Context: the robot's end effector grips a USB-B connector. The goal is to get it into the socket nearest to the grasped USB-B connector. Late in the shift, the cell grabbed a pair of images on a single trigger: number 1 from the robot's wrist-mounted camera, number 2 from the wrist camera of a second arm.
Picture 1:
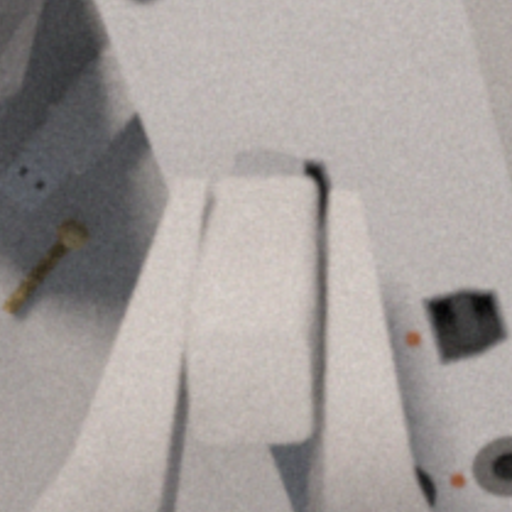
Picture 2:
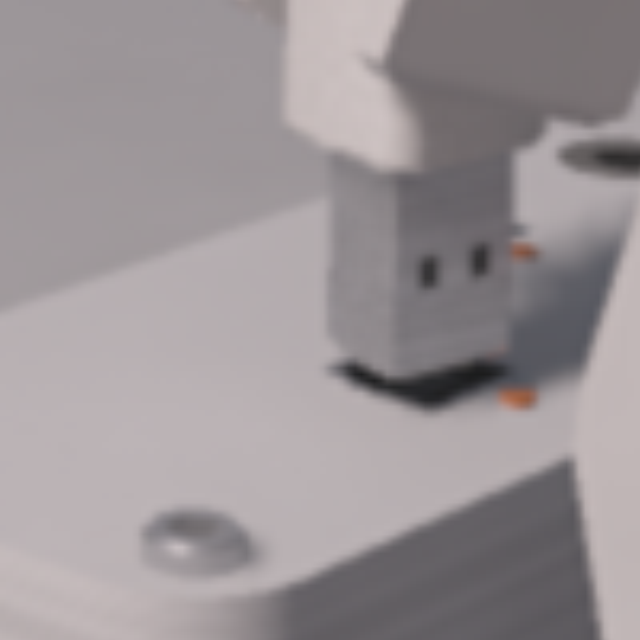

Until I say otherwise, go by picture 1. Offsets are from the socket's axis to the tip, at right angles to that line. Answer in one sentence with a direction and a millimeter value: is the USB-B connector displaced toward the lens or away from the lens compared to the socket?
It is displaced 2.7 mm toward the lens.
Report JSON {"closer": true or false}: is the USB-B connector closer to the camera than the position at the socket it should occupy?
{"closer": true}
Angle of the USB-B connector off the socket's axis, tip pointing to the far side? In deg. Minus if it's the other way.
+1.3
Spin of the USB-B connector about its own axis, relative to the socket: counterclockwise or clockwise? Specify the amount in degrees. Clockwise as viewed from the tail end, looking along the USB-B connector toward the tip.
clockwise, 15.1°
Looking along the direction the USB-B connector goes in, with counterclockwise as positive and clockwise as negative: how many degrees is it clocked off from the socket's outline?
-15.1°
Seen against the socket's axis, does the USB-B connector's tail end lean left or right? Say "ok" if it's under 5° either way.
ok
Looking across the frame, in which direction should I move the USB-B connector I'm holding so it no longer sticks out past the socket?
To the right.
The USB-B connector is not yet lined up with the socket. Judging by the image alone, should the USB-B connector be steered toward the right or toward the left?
Toward the right
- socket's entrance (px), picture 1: [295, 197]
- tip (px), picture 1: [271, 183]
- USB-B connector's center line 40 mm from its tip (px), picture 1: [252, 365]
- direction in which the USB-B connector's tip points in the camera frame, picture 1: [-0.01, -0.39, 0.92]
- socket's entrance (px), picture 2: [420, 373]
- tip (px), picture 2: [408, 346]
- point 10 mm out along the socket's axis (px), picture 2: [428, 201]
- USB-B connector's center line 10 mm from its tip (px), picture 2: [413, 172]
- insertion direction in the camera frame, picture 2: [0.00, 0.96, 0.29]
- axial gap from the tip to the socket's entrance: 0.29 cm
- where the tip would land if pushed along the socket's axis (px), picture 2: [406, 395]
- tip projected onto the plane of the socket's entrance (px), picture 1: [272, 173]
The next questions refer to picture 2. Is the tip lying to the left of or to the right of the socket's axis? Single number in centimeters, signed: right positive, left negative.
-0.07
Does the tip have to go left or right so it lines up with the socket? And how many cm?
right, 0.07 cm
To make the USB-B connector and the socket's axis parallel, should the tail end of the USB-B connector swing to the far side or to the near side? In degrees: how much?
far side, 1.0°
